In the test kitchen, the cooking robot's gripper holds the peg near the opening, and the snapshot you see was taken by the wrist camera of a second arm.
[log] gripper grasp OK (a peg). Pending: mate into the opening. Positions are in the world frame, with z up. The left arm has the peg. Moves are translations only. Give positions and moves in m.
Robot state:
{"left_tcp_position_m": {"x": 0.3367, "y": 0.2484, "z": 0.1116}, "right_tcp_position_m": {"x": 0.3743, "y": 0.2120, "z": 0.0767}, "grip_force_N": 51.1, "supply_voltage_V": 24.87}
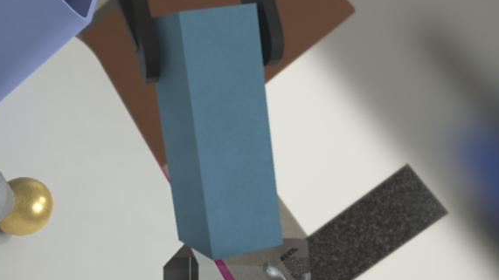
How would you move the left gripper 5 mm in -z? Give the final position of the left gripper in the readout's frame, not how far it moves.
{"x": 0.3367, "y": 0.2484, "z": 0.1066}
